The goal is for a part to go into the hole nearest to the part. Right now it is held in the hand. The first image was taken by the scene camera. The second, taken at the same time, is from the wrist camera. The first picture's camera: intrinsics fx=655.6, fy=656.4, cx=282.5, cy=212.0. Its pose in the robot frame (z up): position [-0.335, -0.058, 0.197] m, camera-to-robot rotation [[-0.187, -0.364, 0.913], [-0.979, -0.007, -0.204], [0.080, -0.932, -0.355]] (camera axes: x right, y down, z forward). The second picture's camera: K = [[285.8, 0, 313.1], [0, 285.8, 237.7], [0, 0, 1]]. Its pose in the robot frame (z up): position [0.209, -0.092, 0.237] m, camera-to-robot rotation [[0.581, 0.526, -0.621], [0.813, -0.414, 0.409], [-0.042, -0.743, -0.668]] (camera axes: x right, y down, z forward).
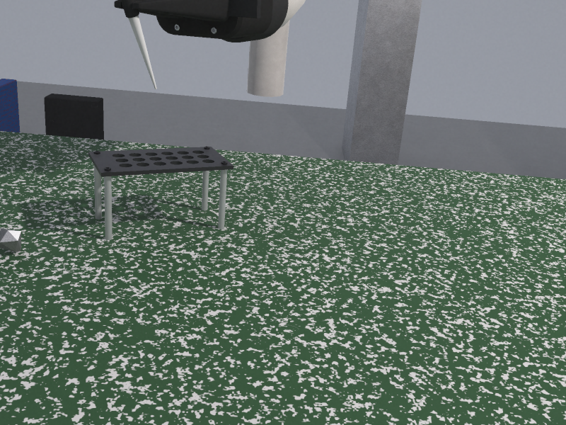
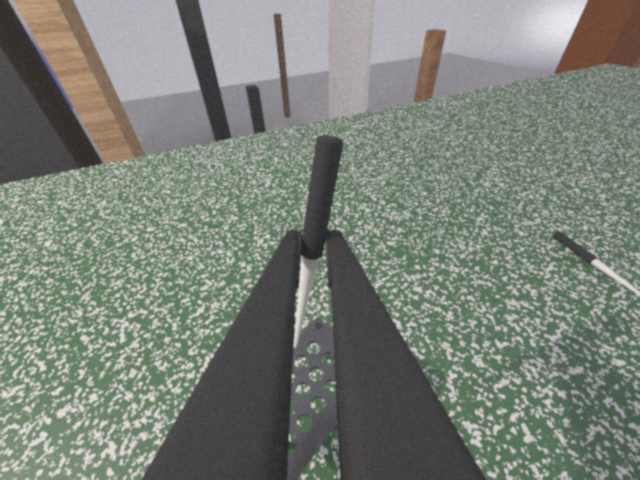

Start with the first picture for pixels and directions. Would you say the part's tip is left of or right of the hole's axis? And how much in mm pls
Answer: left, 0.3 mm
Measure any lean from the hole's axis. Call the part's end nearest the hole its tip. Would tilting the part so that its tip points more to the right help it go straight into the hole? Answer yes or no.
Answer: no
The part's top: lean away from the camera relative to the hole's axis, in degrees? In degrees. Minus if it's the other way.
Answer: -6
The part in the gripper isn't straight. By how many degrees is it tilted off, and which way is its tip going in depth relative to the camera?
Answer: 6°, tip away from the camera
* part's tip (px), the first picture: (155, 88)
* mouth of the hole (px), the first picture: (155, 158)
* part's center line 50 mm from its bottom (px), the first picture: (134, 19)
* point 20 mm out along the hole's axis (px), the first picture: (155, 132)
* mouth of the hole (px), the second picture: (302, 389)
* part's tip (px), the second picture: (295, 346)
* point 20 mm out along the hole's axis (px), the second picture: (300, 376)
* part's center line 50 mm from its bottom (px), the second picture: (310, 260)
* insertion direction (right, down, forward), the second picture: [0.04, 0.74, 0.67]
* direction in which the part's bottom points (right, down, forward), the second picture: [-0.15, 0.88, 0.45]
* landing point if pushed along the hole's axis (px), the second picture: (302, 388)
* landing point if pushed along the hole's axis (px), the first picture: (155, 159)
